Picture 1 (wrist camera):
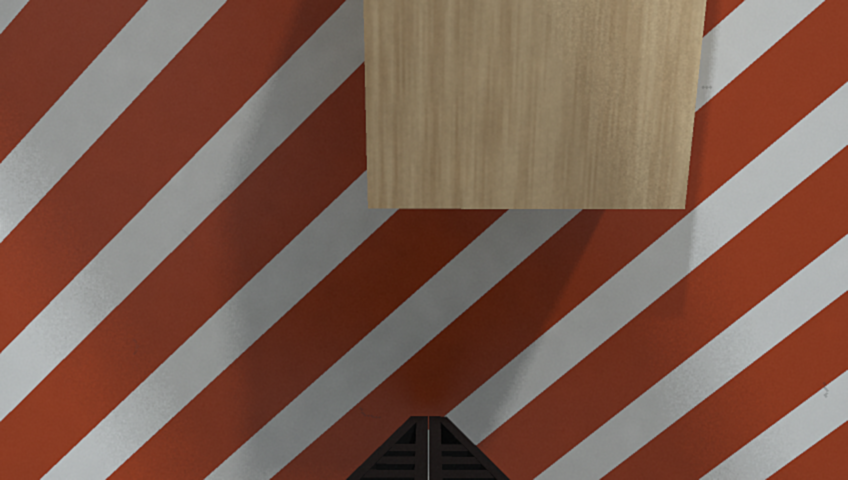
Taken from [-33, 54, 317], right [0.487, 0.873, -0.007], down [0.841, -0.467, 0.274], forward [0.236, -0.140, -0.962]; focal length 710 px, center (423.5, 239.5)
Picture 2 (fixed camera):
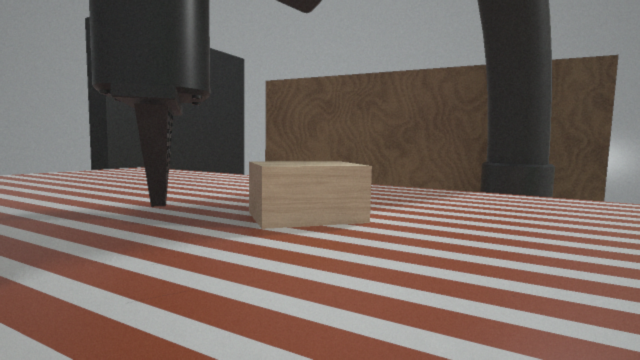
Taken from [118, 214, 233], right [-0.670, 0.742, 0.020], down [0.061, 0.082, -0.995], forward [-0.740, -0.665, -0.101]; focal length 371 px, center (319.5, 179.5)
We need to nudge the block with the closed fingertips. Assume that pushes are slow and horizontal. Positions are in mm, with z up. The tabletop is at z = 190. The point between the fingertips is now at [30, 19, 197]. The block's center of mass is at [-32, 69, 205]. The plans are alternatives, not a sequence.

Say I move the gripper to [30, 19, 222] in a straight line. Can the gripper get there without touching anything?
Yes

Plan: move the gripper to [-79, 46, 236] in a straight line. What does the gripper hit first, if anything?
The block

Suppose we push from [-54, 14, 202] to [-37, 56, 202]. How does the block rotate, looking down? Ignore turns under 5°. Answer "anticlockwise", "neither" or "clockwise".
neither

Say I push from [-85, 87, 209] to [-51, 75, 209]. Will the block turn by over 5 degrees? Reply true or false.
false

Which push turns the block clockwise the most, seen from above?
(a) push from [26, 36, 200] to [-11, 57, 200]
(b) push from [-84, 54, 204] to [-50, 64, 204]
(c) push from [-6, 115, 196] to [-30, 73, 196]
(b)

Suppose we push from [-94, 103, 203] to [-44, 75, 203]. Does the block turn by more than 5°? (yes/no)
no

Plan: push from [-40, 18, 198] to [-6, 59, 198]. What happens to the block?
It slides, and turns counterclockwise by about 50° (seen from above).

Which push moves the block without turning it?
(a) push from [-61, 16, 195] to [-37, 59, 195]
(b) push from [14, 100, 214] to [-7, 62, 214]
(a)

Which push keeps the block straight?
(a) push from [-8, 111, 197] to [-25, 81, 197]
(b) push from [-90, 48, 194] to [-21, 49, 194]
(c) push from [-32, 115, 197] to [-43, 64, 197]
(a)

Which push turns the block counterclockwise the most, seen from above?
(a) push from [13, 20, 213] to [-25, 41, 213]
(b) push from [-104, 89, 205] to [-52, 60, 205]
(b)
